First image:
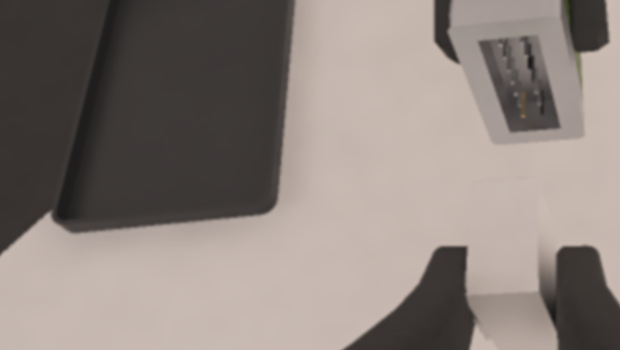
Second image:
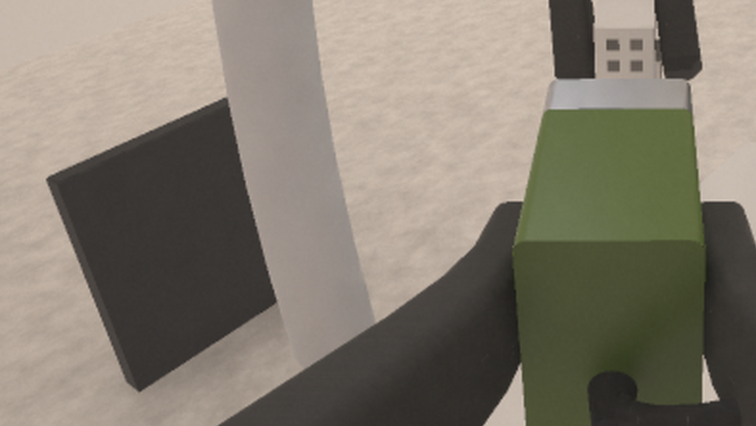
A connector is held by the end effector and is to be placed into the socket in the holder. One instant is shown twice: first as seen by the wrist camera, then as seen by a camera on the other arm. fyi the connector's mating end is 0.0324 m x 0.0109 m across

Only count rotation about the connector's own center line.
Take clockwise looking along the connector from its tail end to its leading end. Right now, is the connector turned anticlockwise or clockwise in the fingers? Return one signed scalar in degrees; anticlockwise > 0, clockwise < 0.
+8
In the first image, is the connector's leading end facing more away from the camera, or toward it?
away
